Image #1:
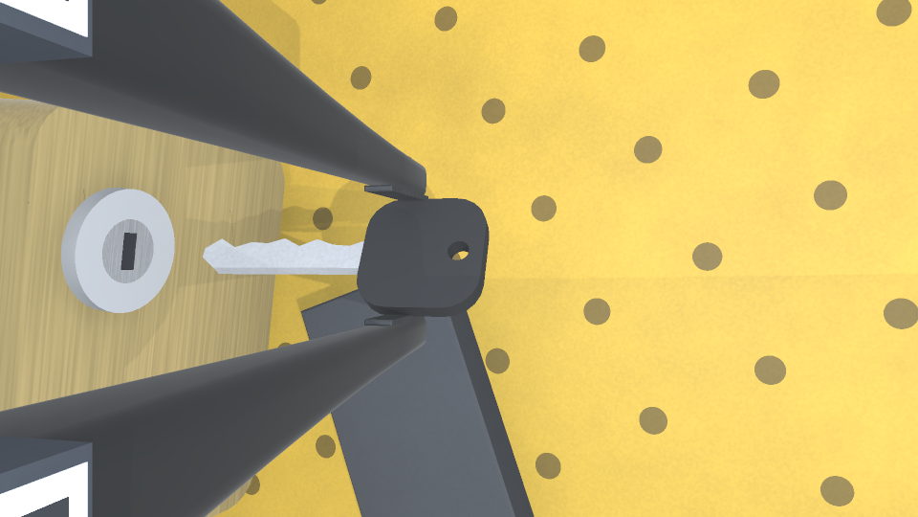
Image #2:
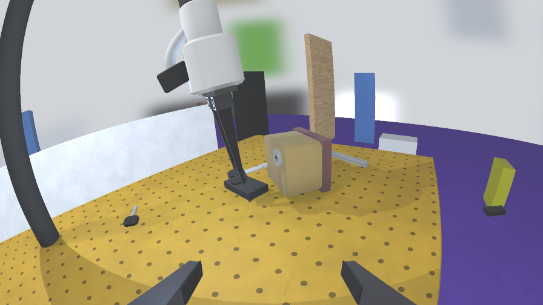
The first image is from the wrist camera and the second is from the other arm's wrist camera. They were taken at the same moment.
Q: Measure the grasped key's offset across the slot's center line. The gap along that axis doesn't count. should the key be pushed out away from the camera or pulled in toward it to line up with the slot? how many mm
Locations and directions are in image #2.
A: pulled in toward the camera, 2 mm

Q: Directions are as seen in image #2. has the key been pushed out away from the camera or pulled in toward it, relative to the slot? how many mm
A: pushed out away from the camera, 2 mm

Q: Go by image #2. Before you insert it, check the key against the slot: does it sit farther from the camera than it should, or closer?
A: Farther

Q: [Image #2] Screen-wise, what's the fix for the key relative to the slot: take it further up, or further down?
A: Take it further up on the screen.

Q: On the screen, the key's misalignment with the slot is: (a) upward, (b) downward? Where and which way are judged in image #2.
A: (b) downward

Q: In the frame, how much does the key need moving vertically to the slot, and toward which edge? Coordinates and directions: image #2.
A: 7 mm, toward the top edge

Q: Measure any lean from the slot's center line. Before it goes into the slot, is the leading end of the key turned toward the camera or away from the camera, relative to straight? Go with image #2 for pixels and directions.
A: away

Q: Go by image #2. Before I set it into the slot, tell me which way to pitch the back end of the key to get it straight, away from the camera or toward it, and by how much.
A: Away from the camera by 3°

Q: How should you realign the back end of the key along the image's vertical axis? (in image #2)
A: Tilt it up
